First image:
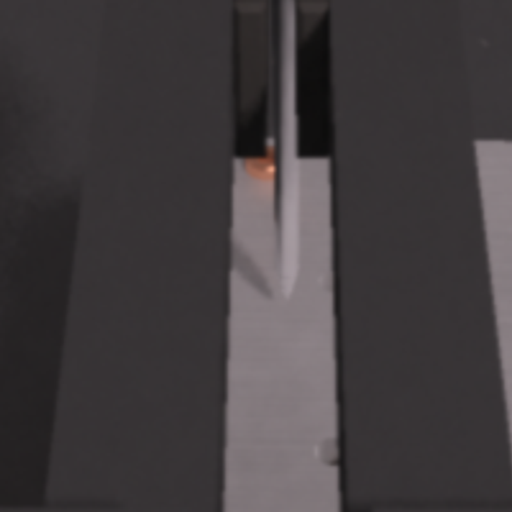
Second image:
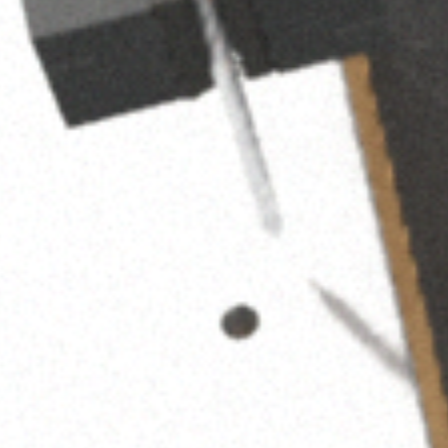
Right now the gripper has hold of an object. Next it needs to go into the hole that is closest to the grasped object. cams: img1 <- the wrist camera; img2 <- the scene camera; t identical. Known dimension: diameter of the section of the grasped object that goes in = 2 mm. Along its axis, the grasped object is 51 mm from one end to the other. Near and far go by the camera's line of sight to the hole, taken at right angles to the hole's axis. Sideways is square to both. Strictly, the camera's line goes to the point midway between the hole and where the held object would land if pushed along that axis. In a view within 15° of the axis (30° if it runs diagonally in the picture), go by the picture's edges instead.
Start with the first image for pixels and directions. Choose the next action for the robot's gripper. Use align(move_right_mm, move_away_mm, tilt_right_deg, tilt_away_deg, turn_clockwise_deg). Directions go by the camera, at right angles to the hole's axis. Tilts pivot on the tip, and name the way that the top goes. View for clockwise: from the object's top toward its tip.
align(4.5, 5.1, 1, -2, 0)
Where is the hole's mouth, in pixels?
(338, 281)
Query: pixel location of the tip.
(287, 297)
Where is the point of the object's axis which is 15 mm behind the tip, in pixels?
(285, 151)
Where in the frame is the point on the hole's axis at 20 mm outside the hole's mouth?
(341, 92)
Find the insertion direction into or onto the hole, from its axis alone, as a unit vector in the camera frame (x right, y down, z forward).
[0.00, 0.87, 0.49]
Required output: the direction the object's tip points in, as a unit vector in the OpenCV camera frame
[0.01, 0.89, 0.46]
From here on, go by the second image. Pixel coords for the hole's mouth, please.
(240, 322)
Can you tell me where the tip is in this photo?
(277, 240)
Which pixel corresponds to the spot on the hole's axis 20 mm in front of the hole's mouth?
(197, 205)
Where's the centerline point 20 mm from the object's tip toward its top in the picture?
(242, 125)
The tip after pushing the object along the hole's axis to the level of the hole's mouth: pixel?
(282, 253)
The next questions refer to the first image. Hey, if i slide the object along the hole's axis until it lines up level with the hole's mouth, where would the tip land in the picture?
(287, 317)
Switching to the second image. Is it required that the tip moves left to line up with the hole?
Yes
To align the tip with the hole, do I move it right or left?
Left
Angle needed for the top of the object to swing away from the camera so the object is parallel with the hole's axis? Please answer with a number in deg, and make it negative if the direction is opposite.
2
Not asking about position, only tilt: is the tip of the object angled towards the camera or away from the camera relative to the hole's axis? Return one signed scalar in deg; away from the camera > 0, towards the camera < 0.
2
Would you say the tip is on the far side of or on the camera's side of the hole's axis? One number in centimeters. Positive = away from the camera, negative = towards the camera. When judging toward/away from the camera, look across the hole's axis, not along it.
0.5
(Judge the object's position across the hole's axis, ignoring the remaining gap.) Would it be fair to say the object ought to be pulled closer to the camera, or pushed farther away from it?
pulled
